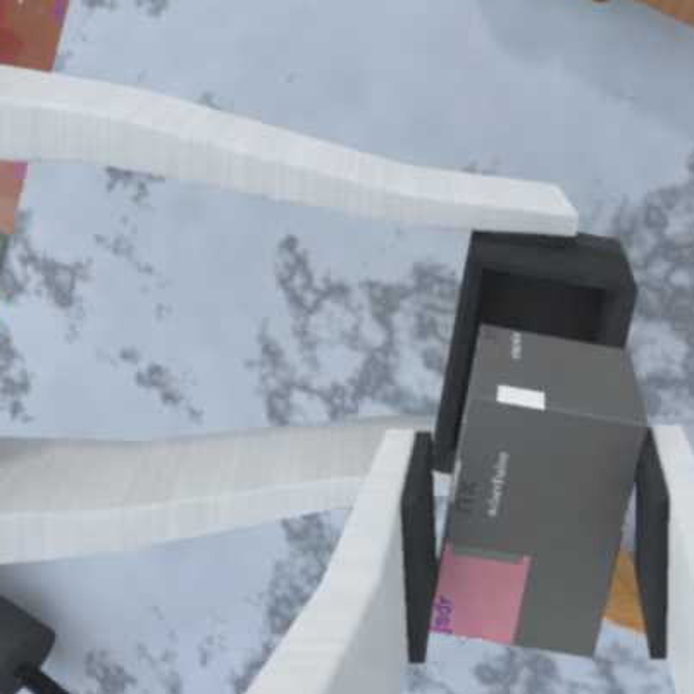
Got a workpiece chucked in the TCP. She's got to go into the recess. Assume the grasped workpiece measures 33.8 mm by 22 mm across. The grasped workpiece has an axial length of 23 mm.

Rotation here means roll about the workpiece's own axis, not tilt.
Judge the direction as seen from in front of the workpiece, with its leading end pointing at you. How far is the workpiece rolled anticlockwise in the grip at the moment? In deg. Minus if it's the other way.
+12

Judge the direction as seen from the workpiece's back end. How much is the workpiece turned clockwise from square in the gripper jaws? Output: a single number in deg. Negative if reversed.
+12
